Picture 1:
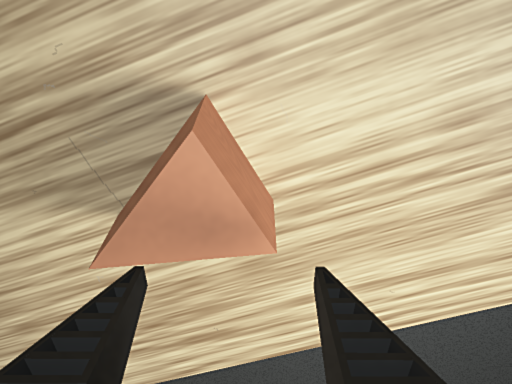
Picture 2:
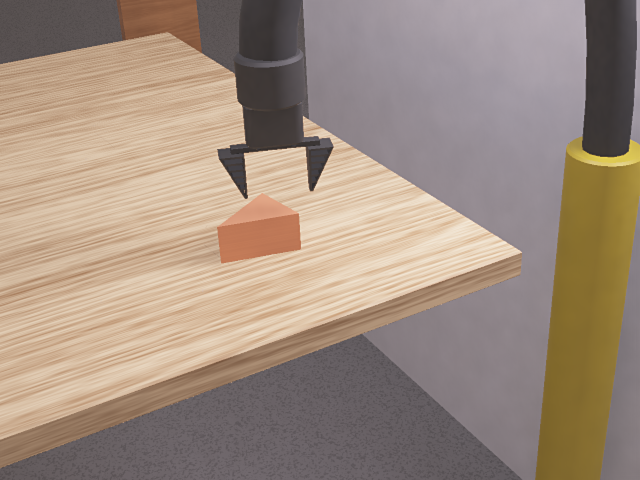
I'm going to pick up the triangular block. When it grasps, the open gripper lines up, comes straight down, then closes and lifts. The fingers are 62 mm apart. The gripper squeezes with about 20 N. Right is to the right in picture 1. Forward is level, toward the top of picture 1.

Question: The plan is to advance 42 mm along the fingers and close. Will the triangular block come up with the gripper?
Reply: No.
